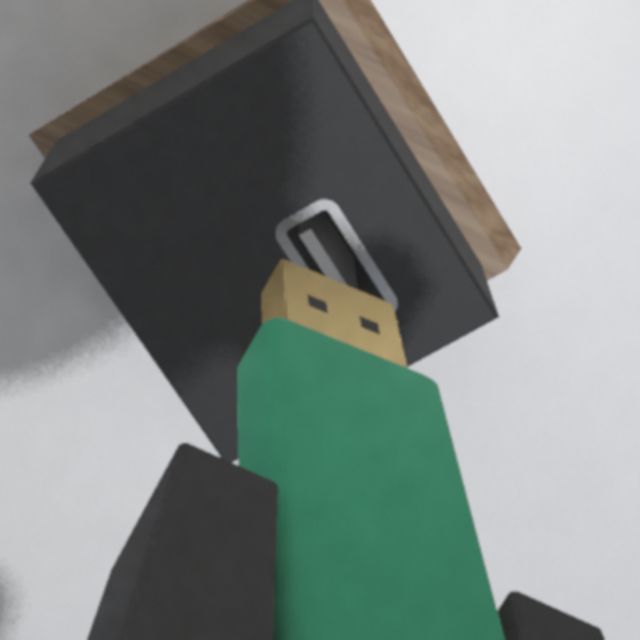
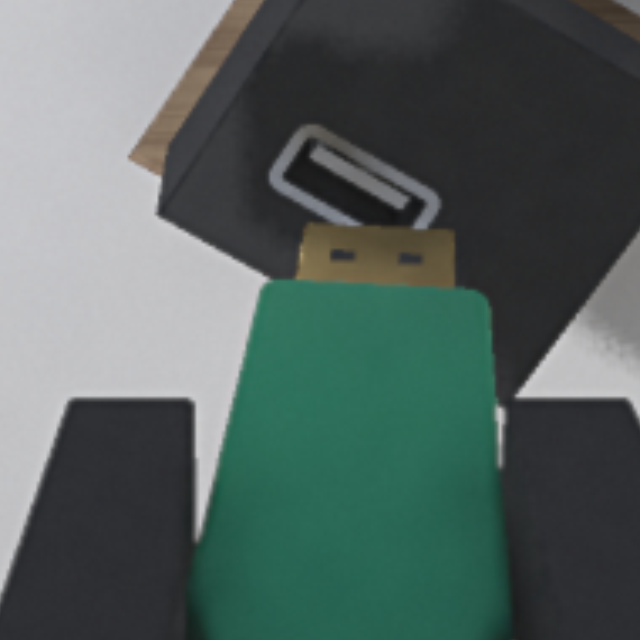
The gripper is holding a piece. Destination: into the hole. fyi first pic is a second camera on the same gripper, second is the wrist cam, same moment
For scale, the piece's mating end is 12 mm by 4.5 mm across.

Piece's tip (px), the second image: (379, 251)
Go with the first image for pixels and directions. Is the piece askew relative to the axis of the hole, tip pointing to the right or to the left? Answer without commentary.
Left
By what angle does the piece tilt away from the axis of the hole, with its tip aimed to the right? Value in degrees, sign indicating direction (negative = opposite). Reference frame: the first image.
-2.9
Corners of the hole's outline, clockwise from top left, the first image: (284, 231), (326, 207), (388, 305), (347, 328)
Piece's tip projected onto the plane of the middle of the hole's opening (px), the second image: (372, 195)
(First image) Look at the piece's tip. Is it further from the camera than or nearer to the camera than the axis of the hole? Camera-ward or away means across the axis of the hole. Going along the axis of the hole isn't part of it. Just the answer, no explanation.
Nearer
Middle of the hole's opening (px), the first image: (336, 268)
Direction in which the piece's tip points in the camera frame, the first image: [-0.06, -0.34, 0.94]
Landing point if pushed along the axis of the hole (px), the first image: (325, 258)
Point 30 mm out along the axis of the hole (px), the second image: (376, 408)
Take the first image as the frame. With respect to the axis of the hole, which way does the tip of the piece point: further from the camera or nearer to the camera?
Nearer
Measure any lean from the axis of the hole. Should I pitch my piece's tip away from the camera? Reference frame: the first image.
Yes.
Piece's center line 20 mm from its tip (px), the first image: (346, 438)
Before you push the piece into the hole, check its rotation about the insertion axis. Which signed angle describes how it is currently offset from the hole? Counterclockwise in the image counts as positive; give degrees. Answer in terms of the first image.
+31.9°
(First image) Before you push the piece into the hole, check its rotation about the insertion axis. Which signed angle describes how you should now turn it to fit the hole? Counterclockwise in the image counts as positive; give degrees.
-31.9°
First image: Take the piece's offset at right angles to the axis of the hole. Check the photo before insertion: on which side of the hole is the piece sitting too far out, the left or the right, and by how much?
The left, 1.1 mm
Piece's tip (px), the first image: (327, 299)
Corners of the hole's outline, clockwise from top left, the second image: (309, 133), (429, 202), (398, 245), (279, 177)
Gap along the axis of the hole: 9.3 mm
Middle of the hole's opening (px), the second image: (354, 190)
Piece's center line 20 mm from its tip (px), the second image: (368, 385)
